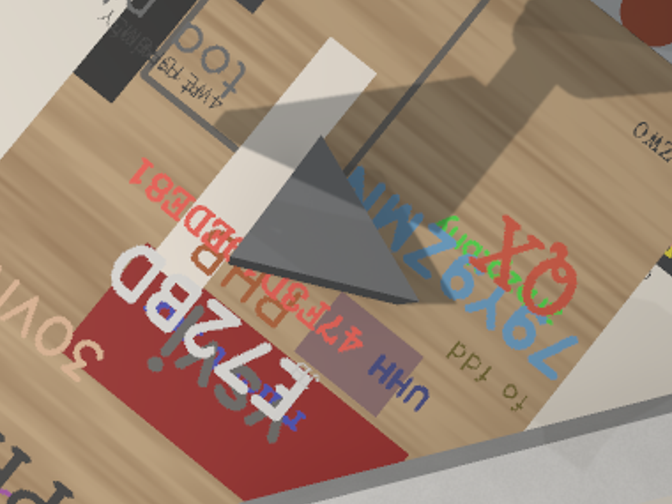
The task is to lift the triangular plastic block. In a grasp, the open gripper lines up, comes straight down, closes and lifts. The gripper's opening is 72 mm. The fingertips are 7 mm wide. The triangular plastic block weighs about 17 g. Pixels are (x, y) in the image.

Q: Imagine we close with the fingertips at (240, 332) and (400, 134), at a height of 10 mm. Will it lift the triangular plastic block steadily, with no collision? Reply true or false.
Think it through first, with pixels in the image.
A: Way in: clear.
The fingers overlap it by 10 mm from their tips.
Width at the pads: 29 mm
Once gripped, the pads press on it about 25° from head-on.
Weight: about 17 g
Center of mass: (317, 236), 0 mm horizontally from the middle of where it's gripped
The pads can hold that.
Answer: true
